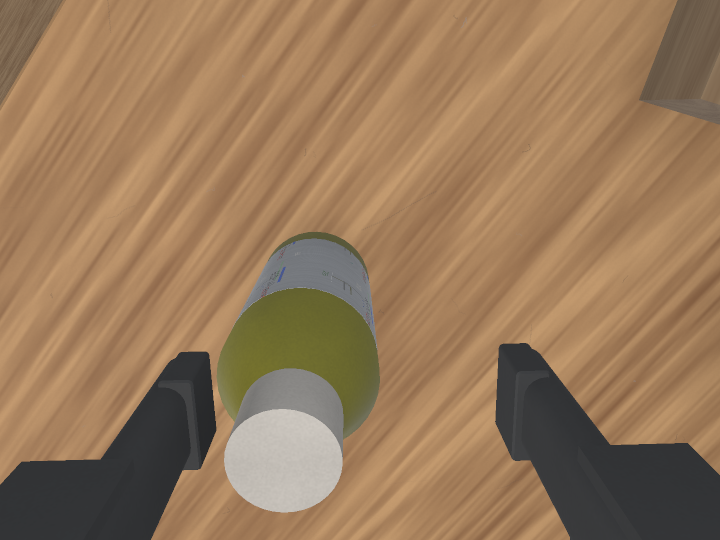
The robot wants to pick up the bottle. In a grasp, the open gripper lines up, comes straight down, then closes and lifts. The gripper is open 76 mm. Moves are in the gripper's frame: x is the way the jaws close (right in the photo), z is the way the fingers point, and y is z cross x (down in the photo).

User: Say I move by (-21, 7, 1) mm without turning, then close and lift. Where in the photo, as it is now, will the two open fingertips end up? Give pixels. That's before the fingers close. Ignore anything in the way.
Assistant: (138, 415) and (418, 407)

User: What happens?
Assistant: It's held firmly, and lifts cleanly.

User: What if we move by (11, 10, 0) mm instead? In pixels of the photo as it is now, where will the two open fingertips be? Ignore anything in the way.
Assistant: (258, 423) and (536, 416)

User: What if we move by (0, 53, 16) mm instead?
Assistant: (238, 521) and (477, 514)

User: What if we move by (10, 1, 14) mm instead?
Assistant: (258, 372) and (517, 365)

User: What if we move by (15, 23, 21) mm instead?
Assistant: (281, 424) and (523, 418)

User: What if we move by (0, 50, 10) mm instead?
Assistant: (234, 525) and (481, 517)

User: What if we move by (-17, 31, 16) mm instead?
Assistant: (177, 461) and (424, 454)

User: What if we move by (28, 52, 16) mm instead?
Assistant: (326, 514) and (564, 507)
